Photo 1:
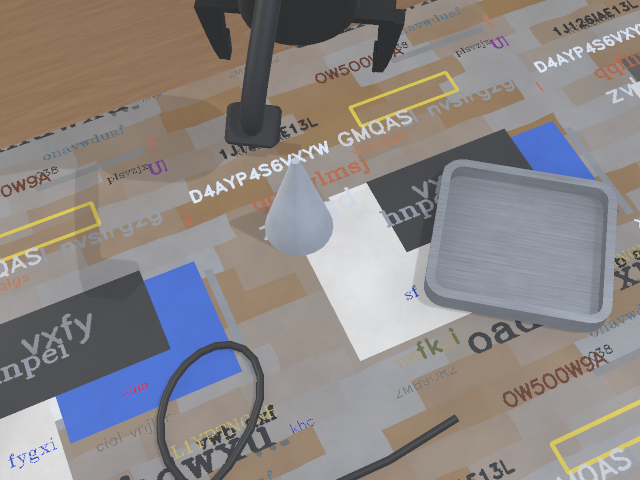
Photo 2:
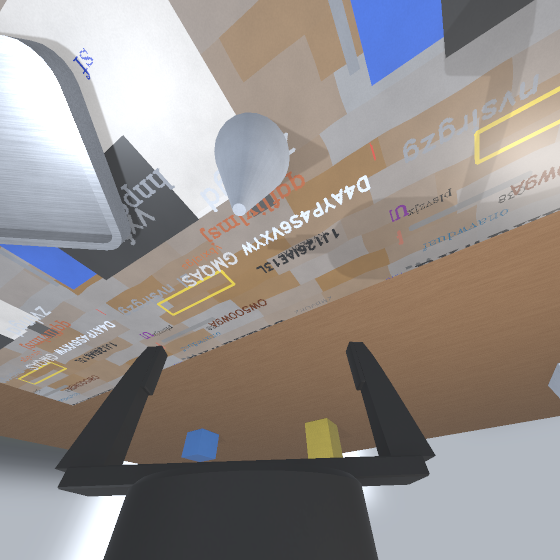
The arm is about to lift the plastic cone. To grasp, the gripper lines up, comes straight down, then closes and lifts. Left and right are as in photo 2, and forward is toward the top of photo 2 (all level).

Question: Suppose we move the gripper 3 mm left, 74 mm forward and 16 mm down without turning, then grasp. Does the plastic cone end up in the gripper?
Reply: No

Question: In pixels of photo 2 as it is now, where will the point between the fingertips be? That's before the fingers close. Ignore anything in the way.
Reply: [239, 210]

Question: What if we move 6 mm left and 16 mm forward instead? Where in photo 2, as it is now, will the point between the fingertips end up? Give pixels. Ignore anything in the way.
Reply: [243, 331]

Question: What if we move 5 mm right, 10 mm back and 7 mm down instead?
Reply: [267, 346]
